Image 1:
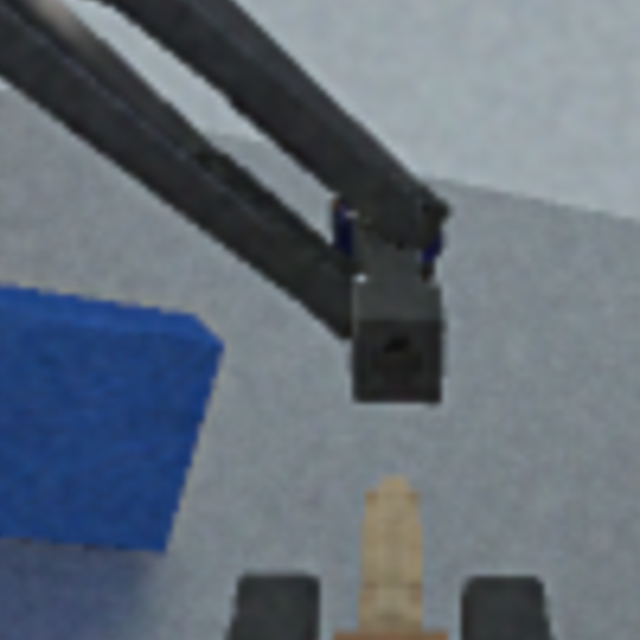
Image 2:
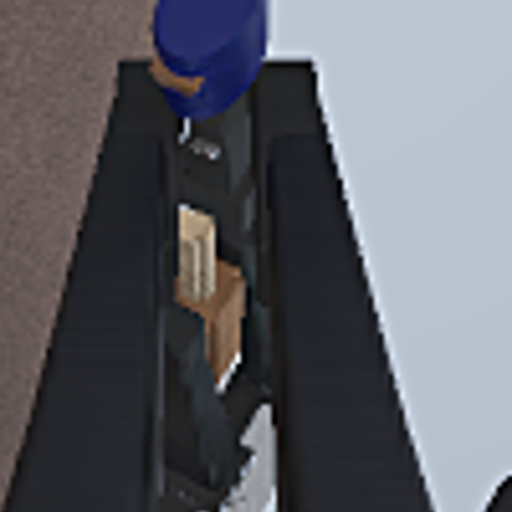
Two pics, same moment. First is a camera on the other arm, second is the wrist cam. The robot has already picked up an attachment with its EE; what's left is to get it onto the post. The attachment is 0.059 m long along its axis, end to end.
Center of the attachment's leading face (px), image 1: (398, 362)
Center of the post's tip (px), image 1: (392, 501)
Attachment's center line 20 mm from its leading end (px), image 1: (393, 302)
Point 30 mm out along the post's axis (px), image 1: (394, 384)
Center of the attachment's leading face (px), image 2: (227, 184)
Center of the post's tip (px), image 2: (194, 224)
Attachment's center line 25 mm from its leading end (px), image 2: (221, 119)
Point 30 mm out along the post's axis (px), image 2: (191, 155)
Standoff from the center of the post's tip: 24.5 mm
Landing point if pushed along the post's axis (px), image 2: (226, 238)
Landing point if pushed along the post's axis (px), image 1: (397, 457)

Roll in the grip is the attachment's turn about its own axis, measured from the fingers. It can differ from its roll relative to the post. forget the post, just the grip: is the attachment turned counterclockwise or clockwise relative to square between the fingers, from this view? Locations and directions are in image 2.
clockwise

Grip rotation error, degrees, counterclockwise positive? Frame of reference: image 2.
-27°

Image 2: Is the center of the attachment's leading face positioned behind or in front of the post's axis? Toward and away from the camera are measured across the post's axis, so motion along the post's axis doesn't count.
In front

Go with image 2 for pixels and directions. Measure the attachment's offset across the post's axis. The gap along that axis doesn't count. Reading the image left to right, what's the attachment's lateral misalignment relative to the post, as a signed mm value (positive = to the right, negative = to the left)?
+4.6 mm

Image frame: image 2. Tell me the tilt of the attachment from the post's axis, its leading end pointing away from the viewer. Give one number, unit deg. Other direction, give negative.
1

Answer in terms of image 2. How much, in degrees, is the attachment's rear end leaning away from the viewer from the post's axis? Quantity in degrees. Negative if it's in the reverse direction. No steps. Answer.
-1

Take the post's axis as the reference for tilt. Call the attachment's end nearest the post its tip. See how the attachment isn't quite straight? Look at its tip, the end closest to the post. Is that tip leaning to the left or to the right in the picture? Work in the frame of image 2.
Right

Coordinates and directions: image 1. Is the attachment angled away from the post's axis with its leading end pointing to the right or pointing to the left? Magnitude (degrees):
2° right

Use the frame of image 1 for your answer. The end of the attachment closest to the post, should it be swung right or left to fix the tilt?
It should be swung left.
